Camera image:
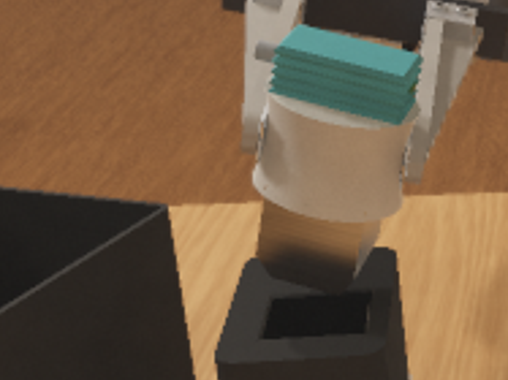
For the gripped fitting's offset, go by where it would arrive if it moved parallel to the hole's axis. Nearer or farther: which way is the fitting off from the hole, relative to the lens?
Farther
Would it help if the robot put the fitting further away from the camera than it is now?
No
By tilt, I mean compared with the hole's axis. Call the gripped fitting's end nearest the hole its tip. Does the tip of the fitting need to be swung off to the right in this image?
Yes.
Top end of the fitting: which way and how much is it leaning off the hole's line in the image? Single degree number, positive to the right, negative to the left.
14.2°
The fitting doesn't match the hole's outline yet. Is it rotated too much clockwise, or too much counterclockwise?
It's rotated too much clockwise.
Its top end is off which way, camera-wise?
Toward the camera.
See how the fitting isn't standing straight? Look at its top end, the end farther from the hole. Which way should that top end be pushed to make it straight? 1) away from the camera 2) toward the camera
1
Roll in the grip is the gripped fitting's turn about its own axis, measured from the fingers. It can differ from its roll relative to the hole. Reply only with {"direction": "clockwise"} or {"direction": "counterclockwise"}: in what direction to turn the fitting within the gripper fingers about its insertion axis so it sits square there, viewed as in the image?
{"direction": "counterclockwise"}
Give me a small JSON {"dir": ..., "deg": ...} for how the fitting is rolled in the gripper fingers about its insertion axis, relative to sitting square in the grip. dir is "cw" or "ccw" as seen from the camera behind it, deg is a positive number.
{"dir": "cw", "deg": 10.2}
